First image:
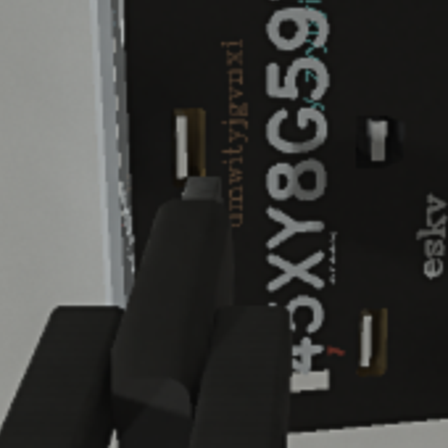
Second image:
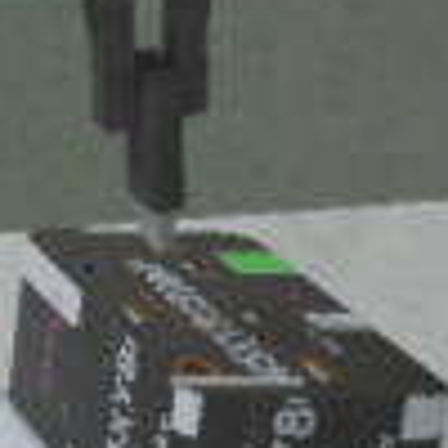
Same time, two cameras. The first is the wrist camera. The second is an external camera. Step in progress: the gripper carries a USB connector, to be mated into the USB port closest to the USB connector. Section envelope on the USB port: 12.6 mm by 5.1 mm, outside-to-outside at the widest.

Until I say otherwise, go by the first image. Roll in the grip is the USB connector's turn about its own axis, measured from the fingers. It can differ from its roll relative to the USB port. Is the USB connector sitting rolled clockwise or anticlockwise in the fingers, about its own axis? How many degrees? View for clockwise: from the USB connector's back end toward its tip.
0°
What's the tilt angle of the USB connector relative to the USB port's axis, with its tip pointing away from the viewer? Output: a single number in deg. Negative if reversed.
-5
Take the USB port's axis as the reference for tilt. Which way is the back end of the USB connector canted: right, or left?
It's canted left.
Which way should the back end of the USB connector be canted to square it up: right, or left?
It should be canted right.
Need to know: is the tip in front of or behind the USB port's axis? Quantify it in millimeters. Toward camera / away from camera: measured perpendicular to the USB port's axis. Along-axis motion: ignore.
behind, 4 mm
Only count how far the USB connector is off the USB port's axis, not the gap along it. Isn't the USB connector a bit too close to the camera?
No
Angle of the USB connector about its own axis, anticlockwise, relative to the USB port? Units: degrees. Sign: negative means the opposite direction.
3
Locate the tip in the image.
(207,214)
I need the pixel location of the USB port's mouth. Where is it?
(188,148)
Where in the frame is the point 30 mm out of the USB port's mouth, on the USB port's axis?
(212,202)
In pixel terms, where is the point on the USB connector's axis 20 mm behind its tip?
(189,287)
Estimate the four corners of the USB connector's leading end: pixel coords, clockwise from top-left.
(188,175), (220,175), (225,251), (194,251)
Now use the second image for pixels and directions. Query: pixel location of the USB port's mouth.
(138,313)
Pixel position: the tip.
(157,240)
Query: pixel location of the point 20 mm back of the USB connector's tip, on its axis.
(155,168)
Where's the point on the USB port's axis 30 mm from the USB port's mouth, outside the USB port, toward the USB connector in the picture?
(153,197)
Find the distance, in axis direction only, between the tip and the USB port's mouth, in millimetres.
20 mm
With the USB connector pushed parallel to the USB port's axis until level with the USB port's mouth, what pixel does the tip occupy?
(146,320)
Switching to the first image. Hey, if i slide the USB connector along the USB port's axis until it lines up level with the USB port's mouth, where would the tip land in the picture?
(191,176)
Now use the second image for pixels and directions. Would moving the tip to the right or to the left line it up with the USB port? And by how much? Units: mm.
left, 2 mm
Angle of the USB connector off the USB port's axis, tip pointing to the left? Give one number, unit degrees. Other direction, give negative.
-8
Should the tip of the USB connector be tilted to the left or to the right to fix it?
The tip should be tilted to the left.
